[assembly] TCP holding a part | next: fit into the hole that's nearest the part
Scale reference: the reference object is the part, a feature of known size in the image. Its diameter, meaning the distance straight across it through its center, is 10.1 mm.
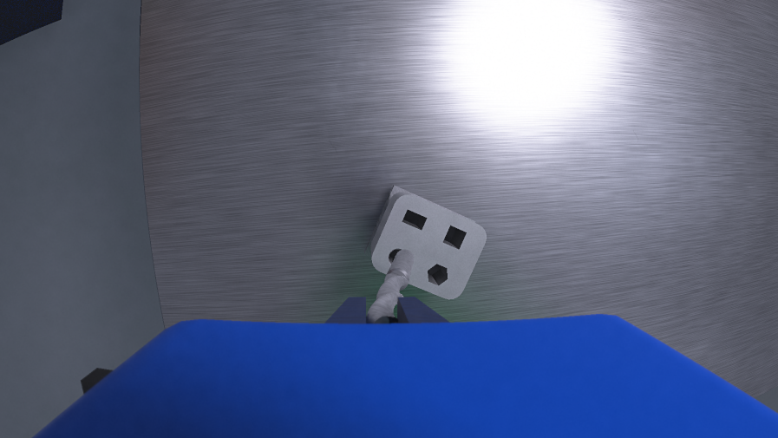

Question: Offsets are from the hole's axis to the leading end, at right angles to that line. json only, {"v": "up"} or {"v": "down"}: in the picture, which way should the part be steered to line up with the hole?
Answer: {"v": "down"}
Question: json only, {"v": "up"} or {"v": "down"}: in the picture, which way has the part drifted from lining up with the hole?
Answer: {"v": "up"}
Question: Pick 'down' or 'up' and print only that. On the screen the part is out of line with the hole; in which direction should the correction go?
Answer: down
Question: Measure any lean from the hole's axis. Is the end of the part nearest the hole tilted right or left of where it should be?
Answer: right
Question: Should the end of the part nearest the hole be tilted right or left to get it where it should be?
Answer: left
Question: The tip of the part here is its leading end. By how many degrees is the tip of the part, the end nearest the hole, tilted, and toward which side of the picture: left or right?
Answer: 9° to the right
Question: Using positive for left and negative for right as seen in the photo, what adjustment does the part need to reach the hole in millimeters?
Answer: +2 mm
